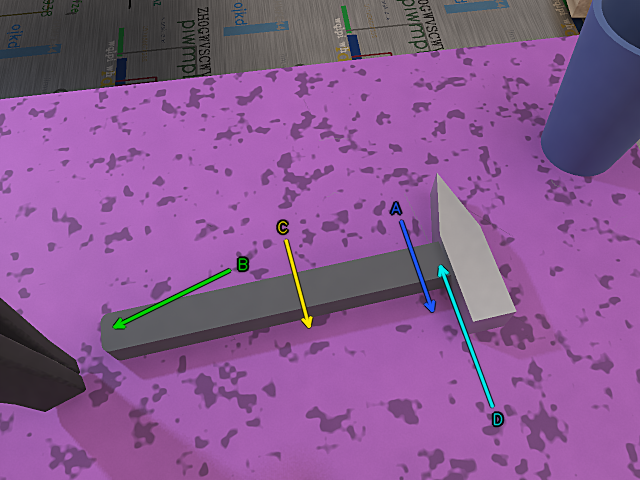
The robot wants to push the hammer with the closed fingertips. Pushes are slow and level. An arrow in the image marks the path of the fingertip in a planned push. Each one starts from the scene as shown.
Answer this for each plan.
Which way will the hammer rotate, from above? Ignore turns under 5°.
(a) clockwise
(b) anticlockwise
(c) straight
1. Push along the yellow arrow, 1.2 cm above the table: b
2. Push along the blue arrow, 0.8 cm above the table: b
